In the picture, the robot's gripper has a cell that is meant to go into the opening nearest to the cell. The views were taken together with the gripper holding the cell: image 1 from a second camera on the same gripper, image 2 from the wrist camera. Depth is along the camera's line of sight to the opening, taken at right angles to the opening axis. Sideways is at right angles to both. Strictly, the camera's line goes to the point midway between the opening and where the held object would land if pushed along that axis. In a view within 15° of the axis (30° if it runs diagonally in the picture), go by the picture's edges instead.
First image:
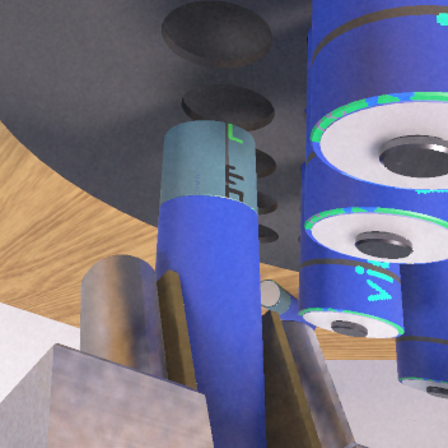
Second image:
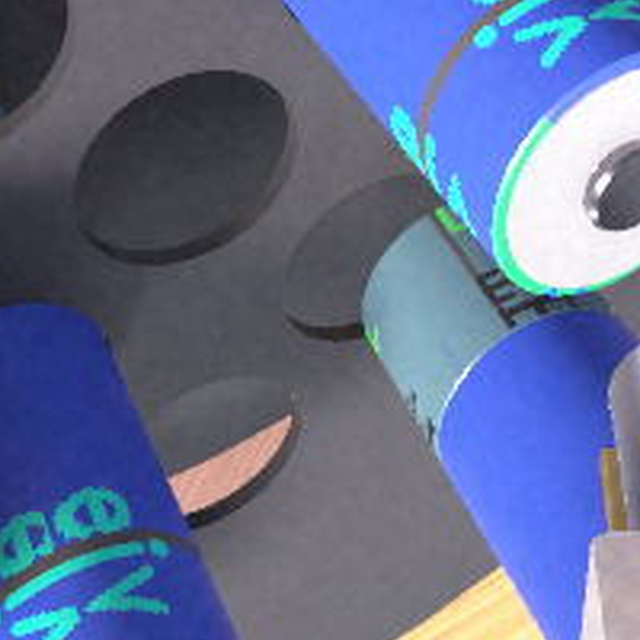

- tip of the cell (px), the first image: (208, 141)
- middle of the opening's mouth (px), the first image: (226, 109)
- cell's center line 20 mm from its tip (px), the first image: (207, 237)
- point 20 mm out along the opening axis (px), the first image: (216, 202)
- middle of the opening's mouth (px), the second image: (376, 259)
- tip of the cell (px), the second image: (455, 280)
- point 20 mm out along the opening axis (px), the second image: (491, 421)
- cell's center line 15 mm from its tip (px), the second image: (538, 397)
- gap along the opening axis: 5.6 mm
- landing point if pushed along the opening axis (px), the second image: (424, 240)
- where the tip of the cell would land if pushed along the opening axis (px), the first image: (212, 117)

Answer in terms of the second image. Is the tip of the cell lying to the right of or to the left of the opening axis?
right

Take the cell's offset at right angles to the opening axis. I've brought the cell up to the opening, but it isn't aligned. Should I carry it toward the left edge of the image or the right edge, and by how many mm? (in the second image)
The left edge, 4.6 mm

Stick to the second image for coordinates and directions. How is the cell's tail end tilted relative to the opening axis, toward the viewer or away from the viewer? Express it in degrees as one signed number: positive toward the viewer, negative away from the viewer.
5.5

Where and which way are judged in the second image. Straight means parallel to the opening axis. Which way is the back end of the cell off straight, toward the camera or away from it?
Toward the camera, by 5.5°.
